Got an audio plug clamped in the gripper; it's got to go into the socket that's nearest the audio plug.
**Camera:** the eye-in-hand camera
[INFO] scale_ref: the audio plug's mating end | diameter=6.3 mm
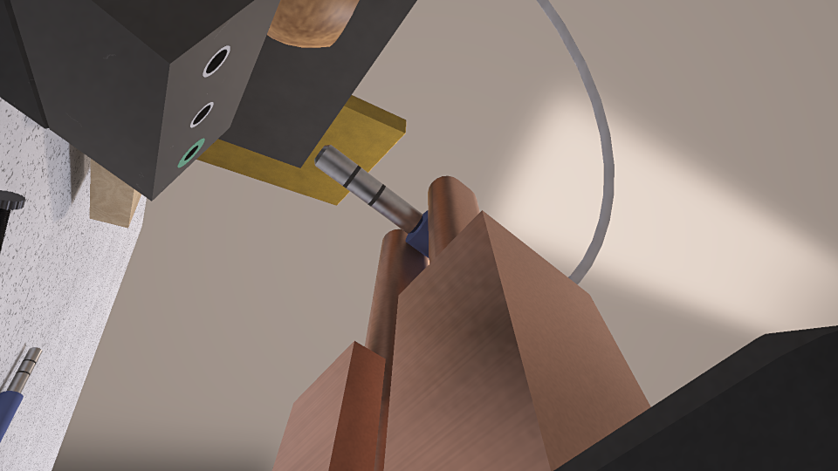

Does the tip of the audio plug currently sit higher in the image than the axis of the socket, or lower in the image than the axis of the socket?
Lower

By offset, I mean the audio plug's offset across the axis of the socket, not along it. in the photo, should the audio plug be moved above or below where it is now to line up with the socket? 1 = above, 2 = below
1

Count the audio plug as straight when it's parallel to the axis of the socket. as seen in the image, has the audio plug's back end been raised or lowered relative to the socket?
it's been raised.

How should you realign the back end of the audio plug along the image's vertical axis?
Tilt it down

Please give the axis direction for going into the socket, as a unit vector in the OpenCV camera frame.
[-0.73, -0.62, -0.28]

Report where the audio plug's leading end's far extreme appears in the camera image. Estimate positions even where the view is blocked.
(320, 153)

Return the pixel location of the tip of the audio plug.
(319, 152)

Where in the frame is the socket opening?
(216, 61)

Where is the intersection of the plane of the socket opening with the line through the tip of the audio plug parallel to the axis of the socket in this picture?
(215, 65)

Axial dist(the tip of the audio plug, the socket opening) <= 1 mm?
No

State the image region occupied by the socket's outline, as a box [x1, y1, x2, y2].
[205, 49, 227, 73]

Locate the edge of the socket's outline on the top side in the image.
(226, 49)

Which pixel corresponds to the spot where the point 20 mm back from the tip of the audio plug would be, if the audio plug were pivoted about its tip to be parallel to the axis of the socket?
(382, 205)

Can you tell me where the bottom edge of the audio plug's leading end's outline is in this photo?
(314, 160)
